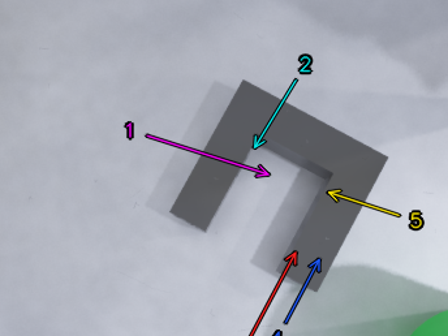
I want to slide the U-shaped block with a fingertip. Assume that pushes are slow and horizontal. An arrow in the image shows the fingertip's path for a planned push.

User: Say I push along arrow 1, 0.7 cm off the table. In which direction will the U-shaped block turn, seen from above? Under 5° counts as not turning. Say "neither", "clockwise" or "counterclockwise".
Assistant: neither
